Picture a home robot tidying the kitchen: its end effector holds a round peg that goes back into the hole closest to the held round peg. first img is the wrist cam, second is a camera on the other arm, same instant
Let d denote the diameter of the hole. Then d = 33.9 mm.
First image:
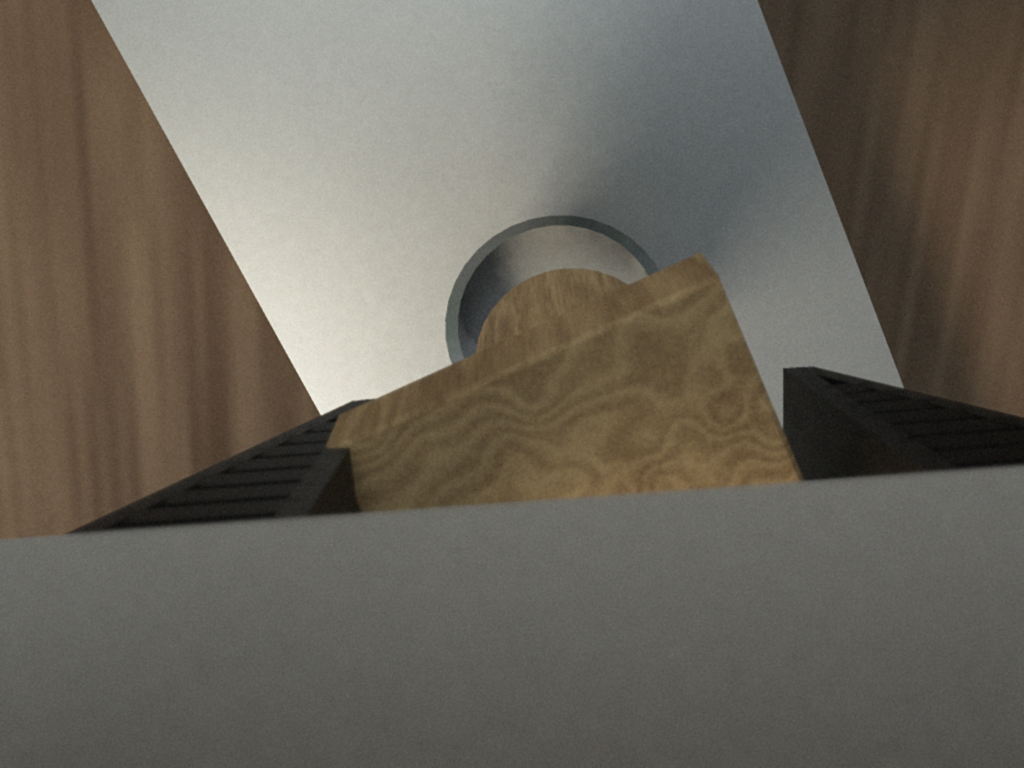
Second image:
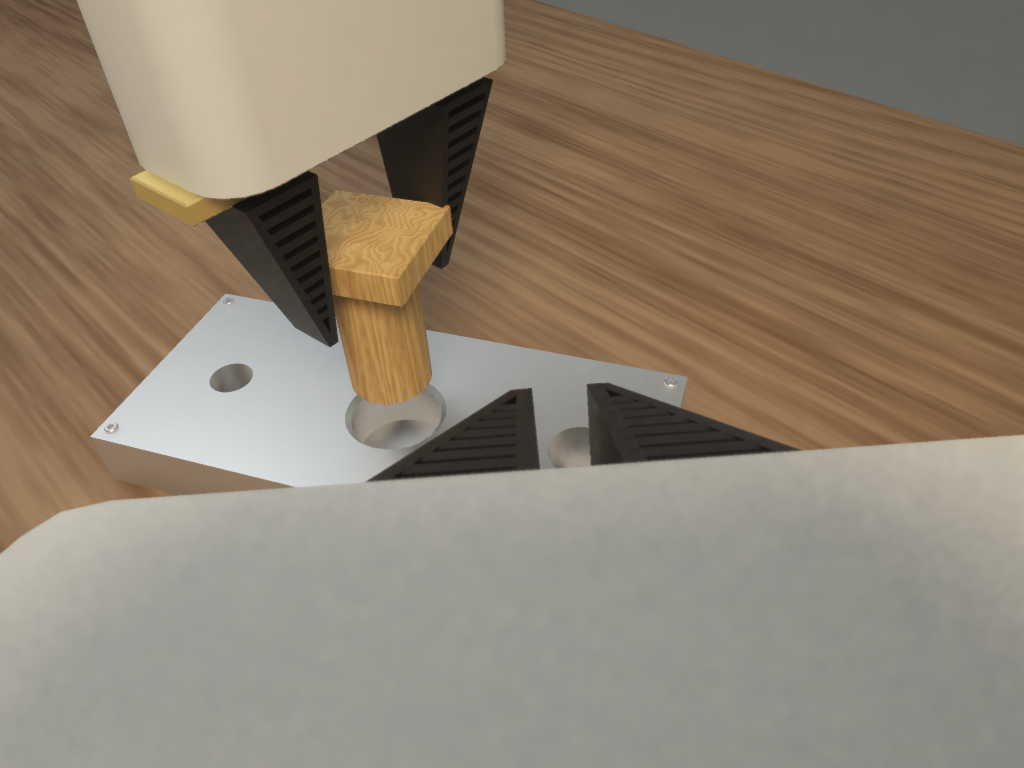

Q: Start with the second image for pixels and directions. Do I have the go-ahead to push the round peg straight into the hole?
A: Yes. It's lined up and straight, so guide it straight in.
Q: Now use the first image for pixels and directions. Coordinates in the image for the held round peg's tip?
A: (571, 362)
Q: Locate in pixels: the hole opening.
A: (559, 329)
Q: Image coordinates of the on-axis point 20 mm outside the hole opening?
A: (565, 365)
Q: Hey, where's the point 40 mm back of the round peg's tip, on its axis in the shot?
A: (589, 463)
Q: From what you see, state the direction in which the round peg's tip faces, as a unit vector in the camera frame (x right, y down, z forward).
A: [0.00, -0.31, 0.95]
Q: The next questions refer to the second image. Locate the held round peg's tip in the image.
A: (391, 376)
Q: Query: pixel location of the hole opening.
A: (395, 412)
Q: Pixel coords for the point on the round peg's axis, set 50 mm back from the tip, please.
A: (369, 259)
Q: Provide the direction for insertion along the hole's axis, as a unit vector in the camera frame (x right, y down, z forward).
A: [0.04, 0.73, 0.68]
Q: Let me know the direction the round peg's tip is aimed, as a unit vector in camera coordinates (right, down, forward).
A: [0.04, 0.73, 0.68]
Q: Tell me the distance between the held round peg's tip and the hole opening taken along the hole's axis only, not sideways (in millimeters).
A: 17.7 mm
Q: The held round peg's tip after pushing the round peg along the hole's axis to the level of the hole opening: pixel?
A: (398, 411)
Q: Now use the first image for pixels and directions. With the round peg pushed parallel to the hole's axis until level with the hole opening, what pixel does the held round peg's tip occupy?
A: (565, 330)
